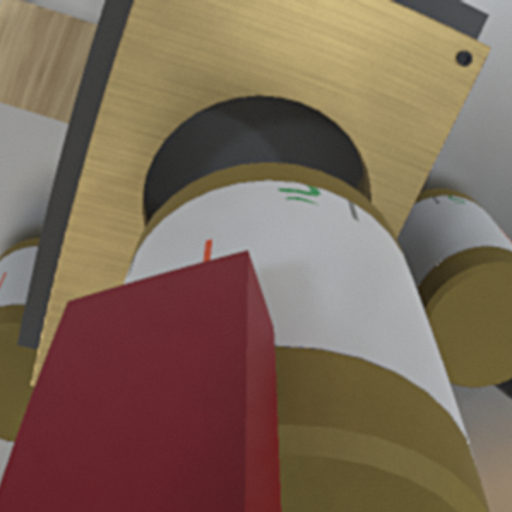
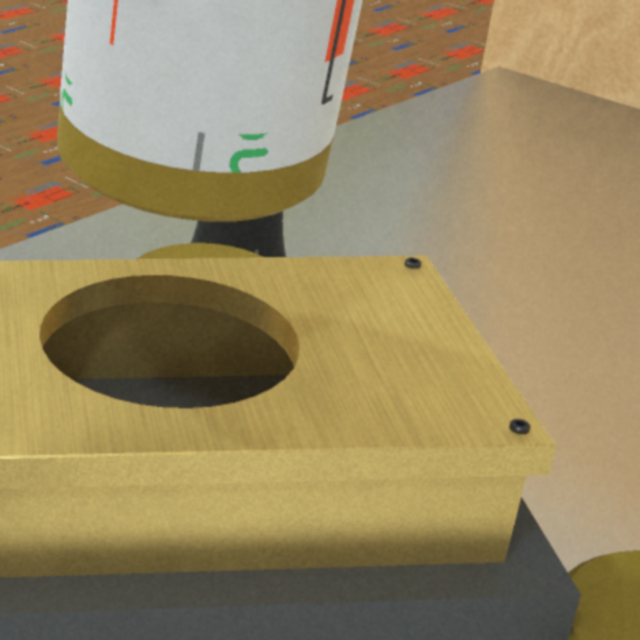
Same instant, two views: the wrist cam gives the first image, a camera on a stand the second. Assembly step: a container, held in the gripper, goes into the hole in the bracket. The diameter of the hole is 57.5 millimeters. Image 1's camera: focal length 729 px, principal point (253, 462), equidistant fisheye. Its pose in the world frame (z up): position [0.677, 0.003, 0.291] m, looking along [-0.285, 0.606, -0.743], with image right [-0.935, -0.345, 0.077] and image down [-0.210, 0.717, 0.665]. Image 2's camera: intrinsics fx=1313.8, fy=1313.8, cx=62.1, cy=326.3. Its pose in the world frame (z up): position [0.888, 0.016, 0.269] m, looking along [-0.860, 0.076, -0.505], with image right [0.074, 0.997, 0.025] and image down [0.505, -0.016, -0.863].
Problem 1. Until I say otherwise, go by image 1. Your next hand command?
Swing the container's tail end 4.6° right, pivoting on its leading end. Move the container 2 mm right. Then push it straight in.

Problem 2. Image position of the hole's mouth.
(257, 206)

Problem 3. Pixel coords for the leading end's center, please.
(268, 288)

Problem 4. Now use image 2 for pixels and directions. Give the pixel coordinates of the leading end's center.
(189, 160)

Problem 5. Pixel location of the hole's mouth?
(168, 335)

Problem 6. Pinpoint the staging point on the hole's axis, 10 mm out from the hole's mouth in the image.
(171, 296)

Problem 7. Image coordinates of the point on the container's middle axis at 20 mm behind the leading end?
(202, 68)

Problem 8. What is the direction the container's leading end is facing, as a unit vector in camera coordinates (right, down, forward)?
[-0.08, 0.83, 0.55]

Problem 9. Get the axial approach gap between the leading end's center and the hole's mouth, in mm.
42

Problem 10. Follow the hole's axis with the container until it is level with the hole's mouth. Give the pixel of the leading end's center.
(175, 338)

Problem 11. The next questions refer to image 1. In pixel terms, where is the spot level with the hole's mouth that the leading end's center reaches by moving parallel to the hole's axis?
(251, 209)

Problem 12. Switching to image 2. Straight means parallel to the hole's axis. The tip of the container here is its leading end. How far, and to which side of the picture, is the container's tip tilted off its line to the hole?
3.4° to the left

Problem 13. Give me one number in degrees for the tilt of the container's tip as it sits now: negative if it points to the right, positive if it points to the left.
+3.4°
